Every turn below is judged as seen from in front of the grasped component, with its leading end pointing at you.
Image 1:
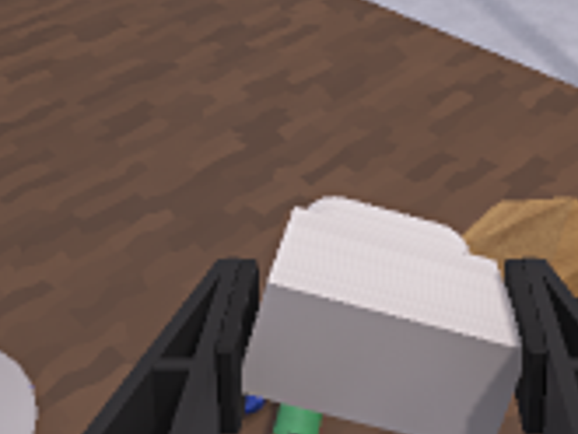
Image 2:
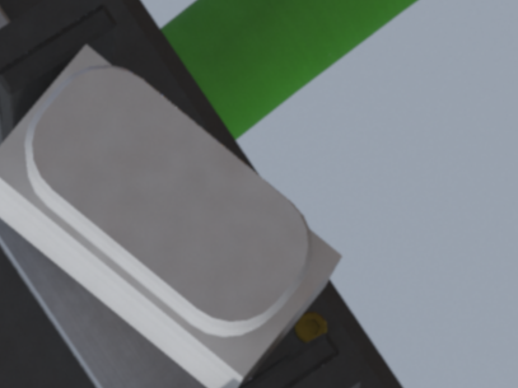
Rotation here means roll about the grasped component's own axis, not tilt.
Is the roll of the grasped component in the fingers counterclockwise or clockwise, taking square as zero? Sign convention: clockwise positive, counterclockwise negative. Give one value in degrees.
-17
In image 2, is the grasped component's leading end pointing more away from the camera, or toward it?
toward
